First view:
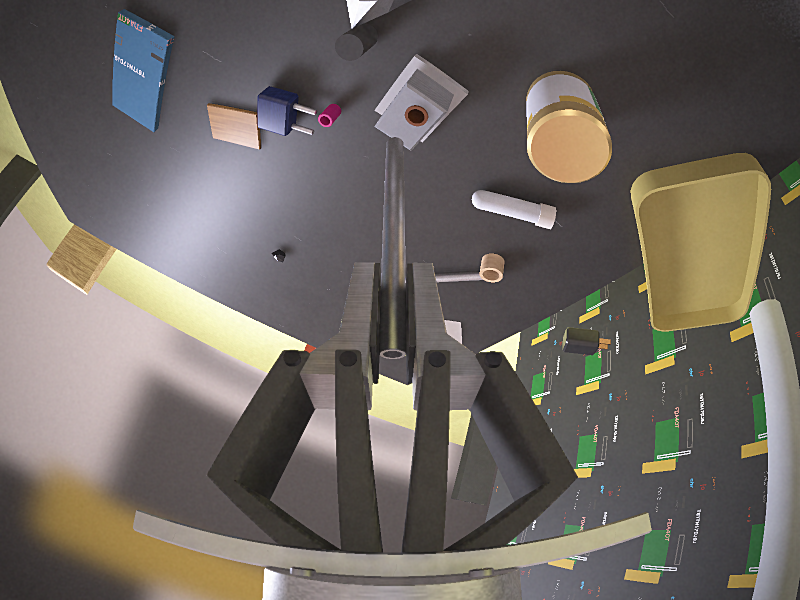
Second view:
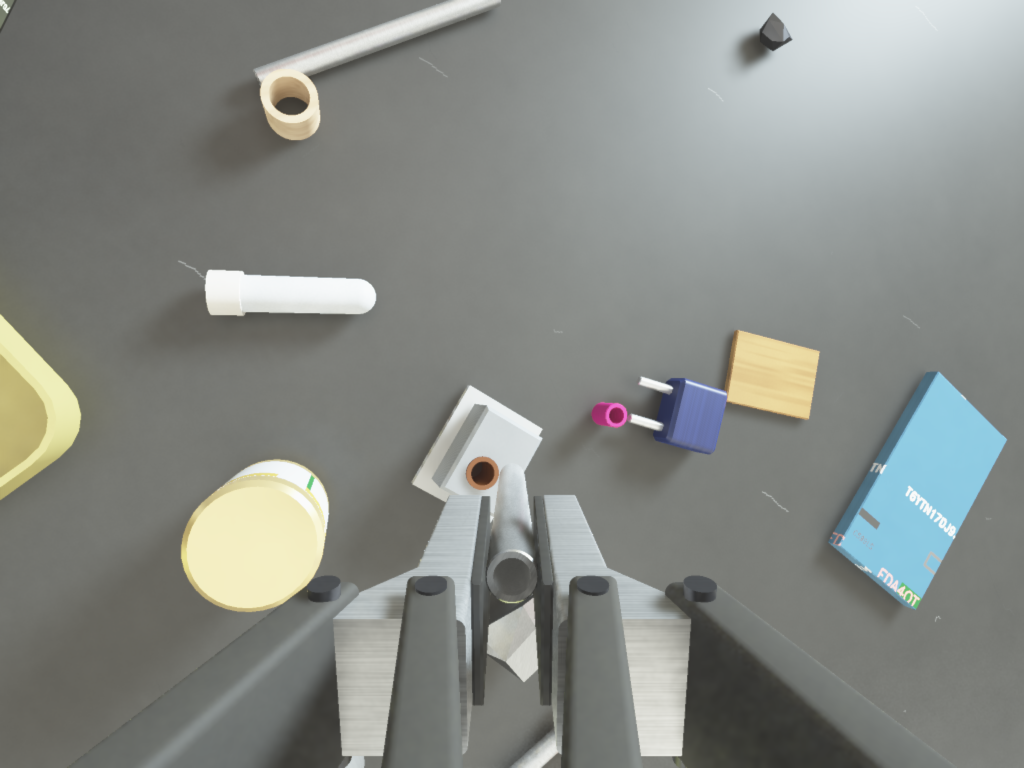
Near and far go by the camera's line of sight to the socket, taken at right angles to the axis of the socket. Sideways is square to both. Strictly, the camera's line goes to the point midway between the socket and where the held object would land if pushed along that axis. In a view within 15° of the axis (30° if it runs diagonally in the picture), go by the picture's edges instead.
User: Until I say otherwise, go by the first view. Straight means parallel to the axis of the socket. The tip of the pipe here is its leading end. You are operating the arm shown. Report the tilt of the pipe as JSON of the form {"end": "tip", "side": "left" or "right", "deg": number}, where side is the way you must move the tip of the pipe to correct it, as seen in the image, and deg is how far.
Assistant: {"end": "tip", "side": "right", "deg": 15}

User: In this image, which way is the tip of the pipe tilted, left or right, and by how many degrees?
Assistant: Left, 15 degrees

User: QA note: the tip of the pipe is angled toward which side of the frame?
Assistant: Left

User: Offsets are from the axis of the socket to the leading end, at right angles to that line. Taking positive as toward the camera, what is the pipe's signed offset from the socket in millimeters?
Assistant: -4 mm

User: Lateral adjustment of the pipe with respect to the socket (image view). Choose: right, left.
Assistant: Right
